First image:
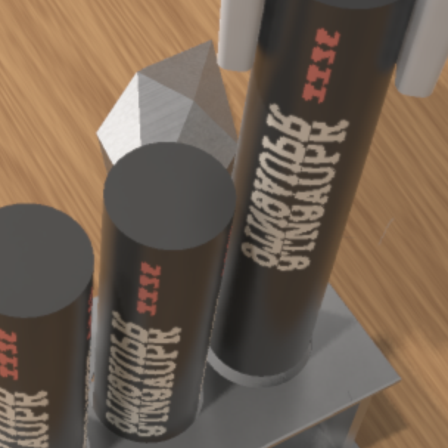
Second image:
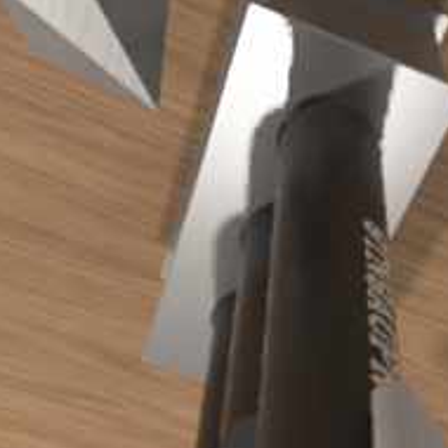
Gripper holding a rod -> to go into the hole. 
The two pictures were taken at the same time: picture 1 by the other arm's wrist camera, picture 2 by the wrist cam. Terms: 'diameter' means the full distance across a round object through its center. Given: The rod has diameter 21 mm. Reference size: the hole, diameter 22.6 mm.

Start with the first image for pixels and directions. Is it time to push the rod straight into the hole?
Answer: Yes. It's lined up and straight, so guide it straight in.
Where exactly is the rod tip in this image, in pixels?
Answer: [257, 330]
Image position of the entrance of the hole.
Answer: [256, 338]
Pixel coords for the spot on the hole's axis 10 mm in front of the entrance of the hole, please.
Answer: [262, 312]
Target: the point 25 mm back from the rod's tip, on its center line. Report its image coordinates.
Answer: [274, 261]
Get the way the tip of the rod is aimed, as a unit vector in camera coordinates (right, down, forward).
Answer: [0.00, 0.51, 0.86]
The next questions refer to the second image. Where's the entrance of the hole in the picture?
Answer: [330, 145]
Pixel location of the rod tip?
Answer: [330, 152]
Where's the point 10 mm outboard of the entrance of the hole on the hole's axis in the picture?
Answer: [330, 170]
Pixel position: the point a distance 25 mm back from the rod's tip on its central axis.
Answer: [330, 219]
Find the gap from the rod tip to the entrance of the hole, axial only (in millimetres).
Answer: 2.9
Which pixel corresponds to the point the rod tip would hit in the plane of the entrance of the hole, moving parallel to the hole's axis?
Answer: [330, 145]
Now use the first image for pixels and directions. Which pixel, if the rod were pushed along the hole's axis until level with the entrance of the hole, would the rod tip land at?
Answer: [256, 337]
